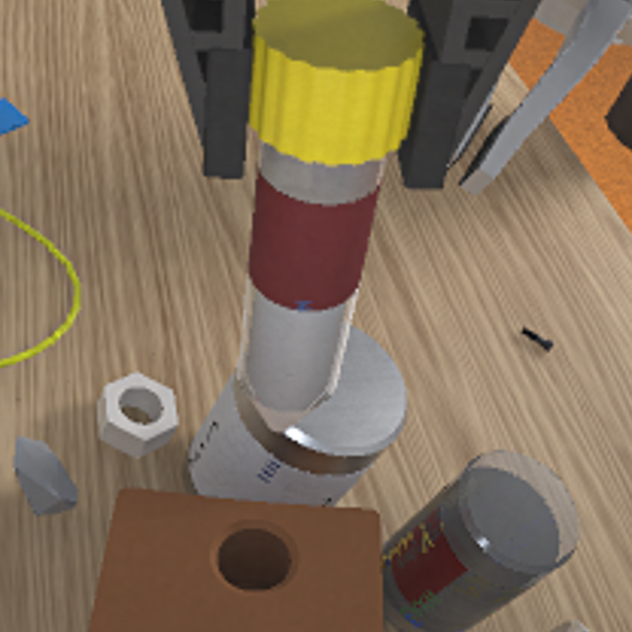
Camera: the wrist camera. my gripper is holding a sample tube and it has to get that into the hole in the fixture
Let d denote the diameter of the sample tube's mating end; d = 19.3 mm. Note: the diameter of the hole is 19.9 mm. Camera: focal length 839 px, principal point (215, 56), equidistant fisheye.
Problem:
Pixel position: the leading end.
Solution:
(279, 423)
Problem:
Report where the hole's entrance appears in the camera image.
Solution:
(254, 556)
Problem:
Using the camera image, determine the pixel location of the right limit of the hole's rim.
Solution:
(291, 562)
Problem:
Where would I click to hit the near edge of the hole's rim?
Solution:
(248, 588)
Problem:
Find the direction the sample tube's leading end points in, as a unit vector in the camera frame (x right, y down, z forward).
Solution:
[-0.04, 0.86, 0.50]
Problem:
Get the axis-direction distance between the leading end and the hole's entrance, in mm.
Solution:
65.6
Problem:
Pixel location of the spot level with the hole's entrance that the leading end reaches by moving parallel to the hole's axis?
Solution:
(254, 556)
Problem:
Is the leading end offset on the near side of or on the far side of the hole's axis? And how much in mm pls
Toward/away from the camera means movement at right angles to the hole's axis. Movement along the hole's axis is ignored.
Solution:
0.0 mm
